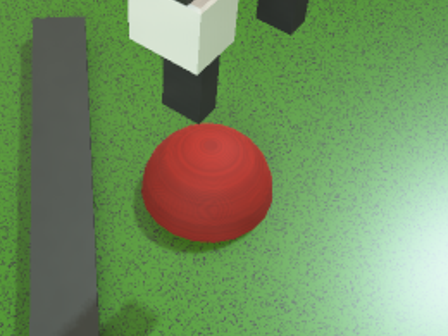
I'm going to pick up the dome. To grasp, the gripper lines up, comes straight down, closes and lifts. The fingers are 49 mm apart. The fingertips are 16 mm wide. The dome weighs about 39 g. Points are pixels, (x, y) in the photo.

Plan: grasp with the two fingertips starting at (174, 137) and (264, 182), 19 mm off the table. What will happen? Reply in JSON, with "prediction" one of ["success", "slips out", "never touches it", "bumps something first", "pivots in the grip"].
{"prediction": "bumps something first"}
